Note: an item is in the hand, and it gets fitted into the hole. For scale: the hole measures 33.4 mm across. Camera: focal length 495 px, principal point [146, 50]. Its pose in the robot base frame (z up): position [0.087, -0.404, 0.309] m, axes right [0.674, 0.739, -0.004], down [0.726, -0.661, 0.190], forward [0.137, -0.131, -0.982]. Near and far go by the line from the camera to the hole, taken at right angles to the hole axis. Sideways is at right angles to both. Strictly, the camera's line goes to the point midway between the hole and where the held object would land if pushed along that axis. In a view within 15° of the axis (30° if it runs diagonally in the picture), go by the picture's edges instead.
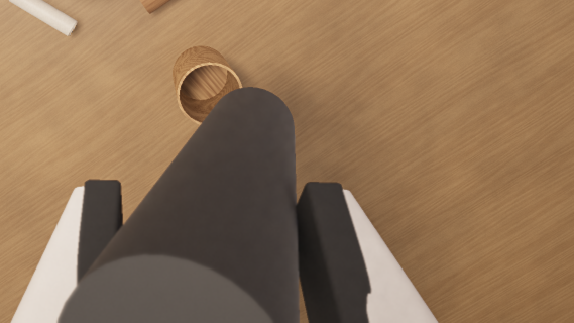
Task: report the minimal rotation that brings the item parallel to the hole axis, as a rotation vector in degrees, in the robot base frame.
[-8, 15, 0]
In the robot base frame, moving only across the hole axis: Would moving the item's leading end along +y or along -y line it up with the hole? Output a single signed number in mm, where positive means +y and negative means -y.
-11.4
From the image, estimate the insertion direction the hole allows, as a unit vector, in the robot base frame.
[0.00, 0.00, -1.00]
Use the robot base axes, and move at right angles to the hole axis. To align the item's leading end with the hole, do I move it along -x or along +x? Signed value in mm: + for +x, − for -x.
6.4
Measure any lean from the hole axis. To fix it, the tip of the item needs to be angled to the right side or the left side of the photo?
It needs to be angled to the left side.
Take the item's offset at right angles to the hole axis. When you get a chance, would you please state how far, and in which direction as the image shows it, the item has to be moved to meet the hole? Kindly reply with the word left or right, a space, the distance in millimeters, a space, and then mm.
left 9.4 mm
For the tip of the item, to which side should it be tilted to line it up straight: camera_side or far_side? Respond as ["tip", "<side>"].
["tip", "camera_side"]
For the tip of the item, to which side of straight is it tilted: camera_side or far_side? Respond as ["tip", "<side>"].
["tip", "far_side"]
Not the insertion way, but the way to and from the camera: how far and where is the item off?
9.1 mm too close to the camera
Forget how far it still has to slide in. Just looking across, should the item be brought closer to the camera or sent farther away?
farther away
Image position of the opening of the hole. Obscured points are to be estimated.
[209, 94]
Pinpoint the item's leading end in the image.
[251, 128]
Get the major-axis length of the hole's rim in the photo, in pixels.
61 px
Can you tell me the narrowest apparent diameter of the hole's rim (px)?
58 px
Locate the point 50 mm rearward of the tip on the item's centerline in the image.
[236, 171]
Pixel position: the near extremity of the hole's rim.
[196, 68]
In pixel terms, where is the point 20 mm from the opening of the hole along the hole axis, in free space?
[214, 105]
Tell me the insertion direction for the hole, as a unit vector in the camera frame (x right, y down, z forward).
[0.00, -0.19, 0.98]
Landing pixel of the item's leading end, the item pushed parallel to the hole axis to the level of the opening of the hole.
[218, 72]
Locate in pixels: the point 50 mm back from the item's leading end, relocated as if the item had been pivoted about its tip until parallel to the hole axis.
[289, 192]
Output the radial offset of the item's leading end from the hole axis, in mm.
13.1 mm
